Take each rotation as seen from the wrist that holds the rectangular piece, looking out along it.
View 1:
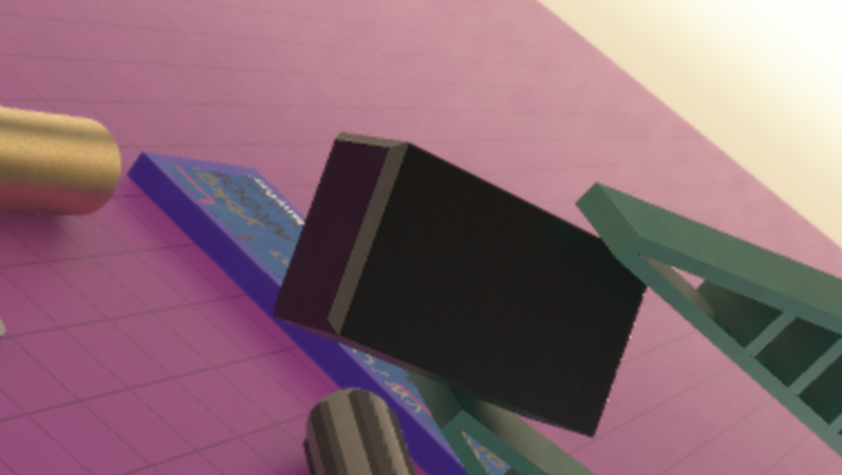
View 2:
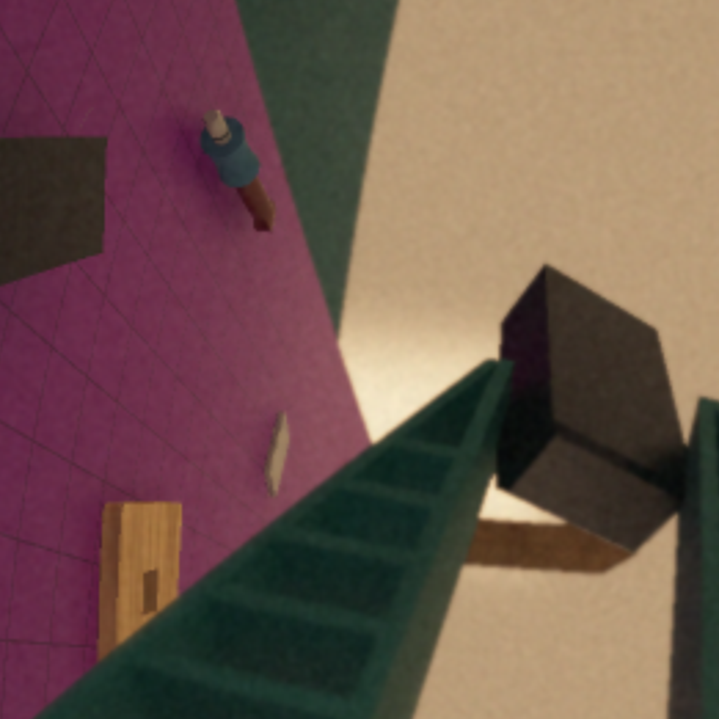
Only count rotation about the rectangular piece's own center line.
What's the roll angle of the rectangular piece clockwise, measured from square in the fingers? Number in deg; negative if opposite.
27.5

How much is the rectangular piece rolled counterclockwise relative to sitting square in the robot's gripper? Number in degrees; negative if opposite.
-27.5
